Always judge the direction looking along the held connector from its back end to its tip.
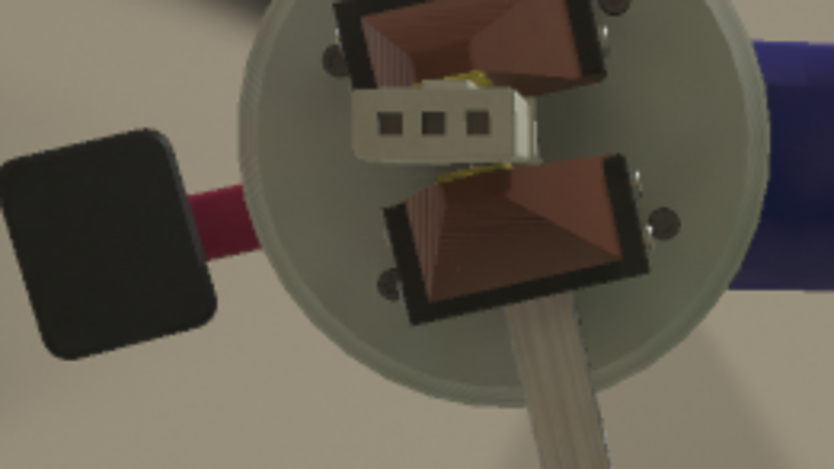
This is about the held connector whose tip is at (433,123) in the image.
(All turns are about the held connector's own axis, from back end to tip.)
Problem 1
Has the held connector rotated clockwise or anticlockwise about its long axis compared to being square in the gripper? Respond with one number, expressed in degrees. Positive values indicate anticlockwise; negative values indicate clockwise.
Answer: +11.8

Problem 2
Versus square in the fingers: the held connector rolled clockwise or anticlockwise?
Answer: Anticlockwise
